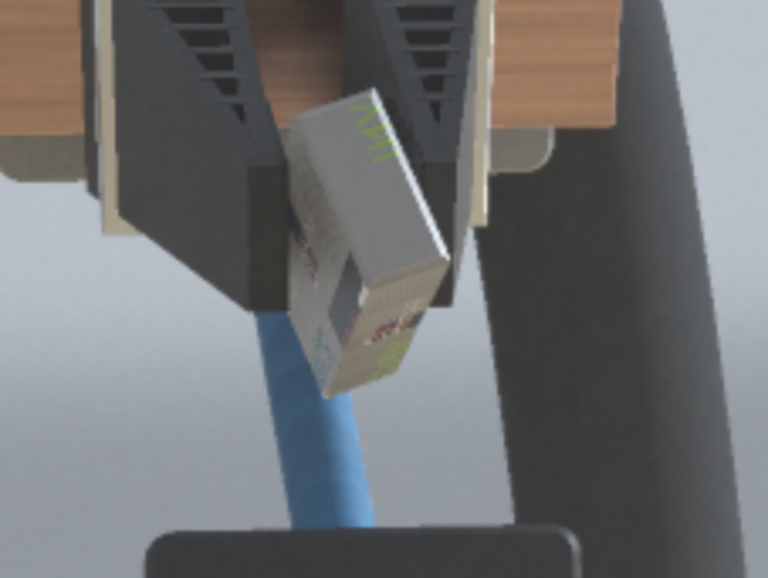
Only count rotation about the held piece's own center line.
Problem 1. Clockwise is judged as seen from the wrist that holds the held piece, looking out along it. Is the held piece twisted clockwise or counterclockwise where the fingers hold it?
clockwise
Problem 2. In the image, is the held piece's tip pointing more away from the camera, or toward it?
toward
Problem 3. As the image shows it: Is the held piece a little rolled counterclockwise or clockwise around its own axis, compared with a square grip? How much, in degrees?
19 degrees counterclockwise
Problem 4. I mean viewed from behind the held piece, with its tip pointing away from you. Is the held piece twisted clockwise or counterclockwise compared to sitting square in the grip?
clockwise
